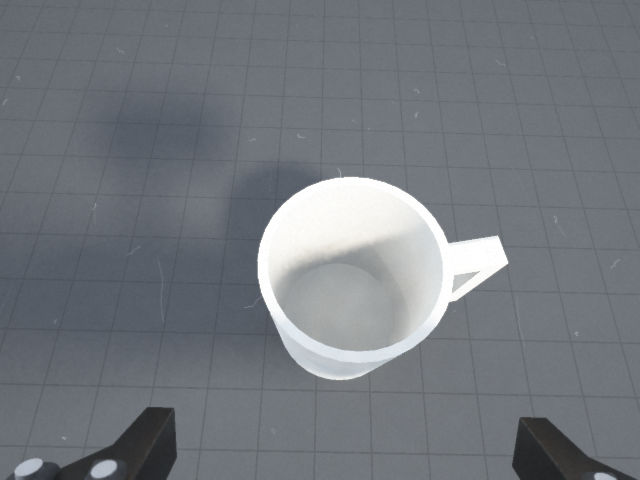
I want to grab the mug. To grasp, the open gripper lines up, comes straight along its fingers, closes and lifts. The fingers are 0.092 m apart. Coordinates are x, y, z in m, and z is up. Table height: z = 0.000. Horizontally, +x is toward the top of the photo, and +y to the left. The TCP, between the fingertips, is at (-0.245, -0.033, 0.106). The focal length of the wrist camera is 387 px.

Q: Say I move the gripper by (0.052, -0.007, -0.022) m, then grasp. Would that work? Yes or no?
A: Yes

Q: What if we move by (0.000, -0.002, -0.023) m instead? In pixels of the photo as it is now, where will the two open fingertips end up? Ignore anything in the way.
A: (205, 428) and (488, 436)

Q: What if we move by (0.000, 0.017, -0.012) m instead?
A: (130, 432) and (438, 440)
